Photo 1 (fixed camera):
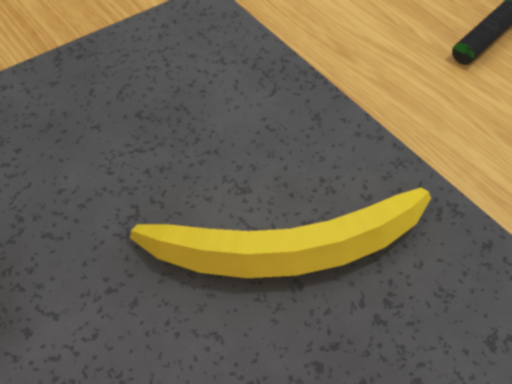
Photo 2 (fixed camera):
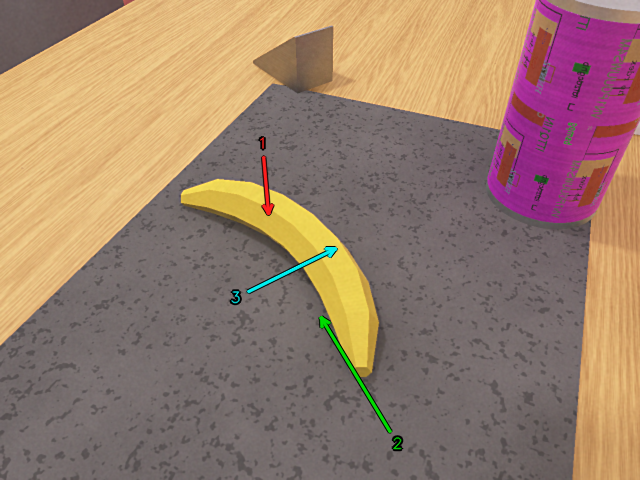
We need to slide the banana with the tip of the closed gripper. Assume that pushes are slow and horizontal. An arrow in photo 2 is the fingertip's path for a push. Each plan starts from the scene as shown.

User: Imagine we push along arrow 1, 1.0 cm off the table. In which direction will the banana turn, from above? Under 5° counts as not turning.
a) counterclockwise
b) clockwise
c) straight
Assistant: a

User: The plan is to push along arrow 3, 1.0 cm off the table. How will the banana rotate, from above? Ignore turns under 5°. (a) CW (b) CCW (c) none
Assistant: b
